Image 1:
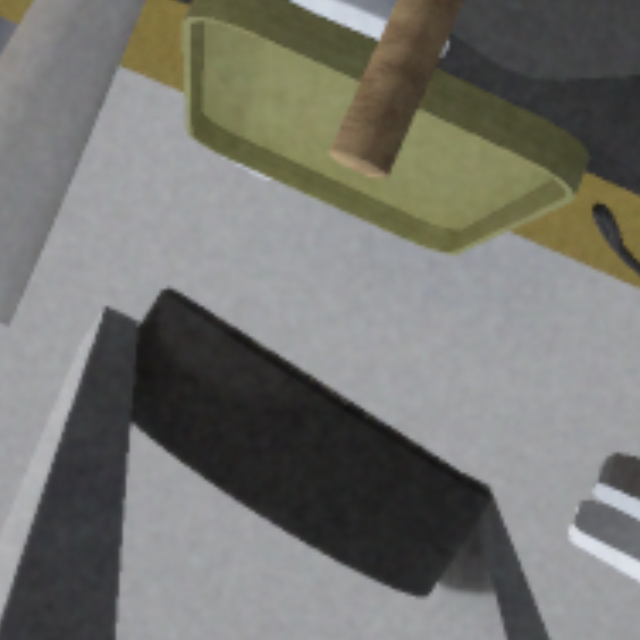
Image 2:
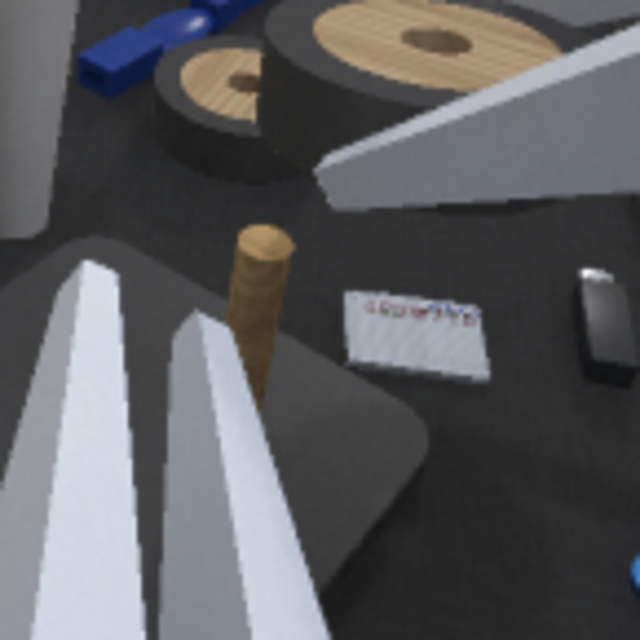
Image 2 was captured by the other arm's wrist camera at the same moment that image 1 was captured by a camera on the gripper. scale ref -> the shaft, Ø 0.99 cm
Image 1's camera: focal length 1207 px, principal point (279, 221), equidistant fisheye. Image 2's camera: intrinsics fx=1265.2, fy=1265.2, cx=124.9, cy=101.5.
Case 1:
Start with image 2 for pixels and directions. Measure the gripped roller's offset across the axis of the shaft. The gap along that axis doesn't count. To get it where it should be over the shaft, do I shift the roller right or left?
left
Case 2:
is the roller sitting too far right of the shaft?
yes
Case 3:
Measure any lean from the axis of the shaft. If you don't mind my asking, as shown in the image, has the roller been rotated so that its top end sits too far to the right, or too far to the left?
Its top end sits 3° too far to the left.
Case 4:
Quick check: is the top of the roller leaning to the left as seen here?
Yes.
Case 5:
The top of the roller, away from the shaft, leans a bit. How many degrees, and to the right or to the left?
3° to the left
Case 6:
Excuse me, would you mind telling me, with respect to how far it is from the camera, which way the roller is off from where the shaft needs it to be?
Too near the camera
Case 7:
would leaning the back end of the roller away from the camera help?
no
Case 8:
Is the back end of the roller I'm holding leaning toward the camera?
No.
